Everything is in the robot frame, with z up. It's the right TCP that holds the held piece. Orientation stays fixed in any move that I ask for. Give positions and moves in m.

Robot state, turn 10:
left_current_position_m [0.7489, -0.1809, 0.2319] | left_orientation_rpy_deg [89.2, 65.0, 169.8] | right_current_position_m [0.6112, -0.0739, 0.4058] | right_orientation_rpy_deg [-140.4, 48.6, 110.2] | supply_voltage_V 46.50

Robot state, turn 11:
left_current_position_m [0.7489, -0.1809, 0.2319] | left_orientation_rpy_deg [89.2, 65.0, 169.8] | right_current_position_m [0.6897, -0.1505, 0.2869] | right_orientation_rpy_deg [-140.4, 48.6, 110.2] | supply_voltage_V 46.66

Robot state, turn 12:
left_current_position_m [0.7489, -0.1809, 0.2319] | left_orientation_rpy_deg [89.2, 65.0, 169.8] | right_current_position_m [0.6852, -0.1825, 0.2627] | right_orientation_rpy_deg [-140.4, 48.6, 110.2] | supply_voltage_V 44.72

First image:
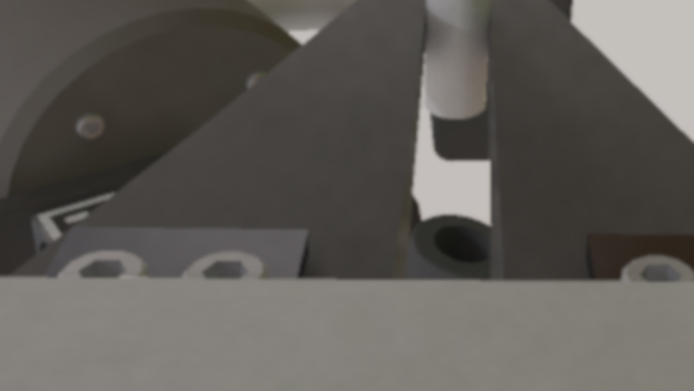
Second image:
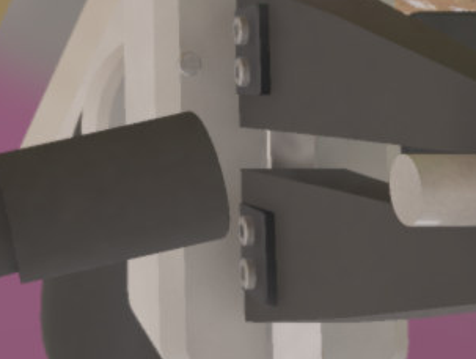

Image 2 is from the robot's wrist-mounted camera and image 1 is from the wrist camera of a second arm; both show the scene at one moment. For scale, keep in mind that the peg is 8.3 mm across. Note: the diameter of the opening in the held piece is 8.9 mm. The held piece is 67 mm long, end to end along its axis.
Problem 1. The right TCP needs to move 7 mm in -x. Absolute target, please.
[0.6782, -0.1825, 0.2627]

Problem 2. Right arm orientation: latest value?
[-140.4, 48.6, 110.2]

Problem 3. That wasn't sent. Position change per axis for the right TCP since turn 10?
[0.0740, -0.1086, -0.1431]

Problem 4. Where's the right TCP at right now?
[0.6852, -0.1825, 0.2627]
